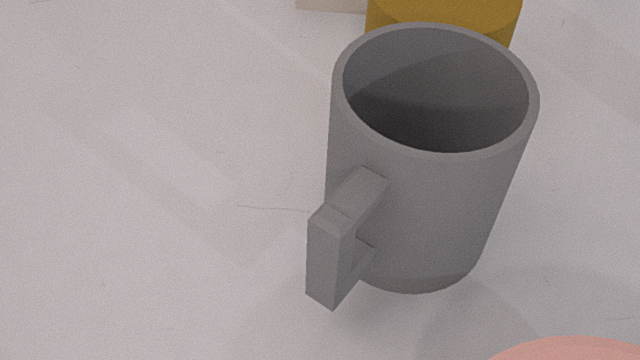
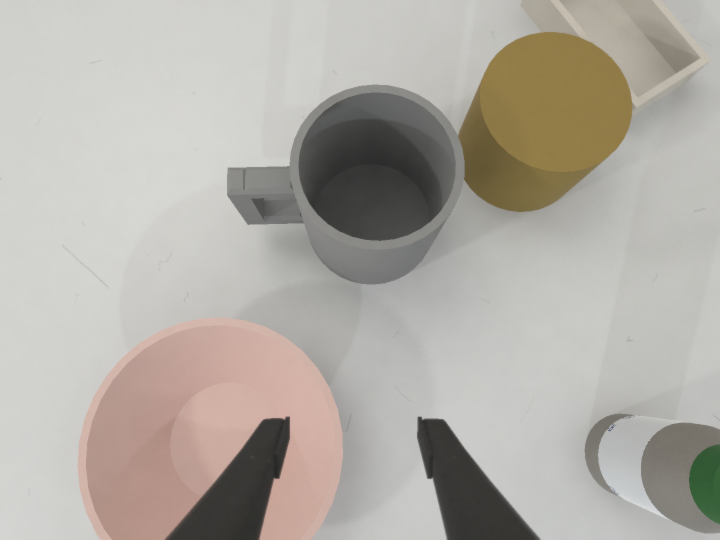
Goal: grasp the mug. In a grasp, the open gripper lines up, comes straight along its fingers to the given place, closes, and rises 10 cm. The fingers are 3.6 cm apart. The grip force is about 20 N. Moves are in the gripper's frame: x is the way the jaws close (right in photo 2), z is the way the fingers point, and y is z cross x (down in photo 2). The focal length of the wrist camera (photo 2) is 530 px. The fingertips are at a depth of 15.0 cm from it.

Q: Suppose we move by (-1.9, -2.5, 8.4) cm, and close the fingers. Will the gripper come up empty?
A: Yes

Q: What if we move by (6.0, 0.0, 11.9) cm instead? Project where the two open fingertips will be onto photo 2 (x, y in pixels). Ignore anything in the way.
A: (437, 322) and (508, 323)

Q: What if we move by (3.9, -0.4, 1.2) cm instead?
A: (422, 396) and (539, 396)

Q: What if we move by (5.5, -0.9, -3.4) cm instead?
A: (521, 459) and (685, 459)

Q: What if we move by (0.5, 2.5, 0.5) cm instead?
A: (311, 498) and (431, 498)

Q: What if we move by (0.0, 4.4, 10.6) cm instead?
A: (317, 416) and (390, 416)

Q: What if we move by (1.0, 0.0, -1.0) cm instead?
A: (322, 443) and (458, 444)

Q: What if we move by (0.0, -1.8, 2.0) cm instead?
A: (297, 343) and (411, 343)

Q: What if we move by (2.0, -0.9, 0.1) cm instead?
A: (361, 396) and (488, 396)
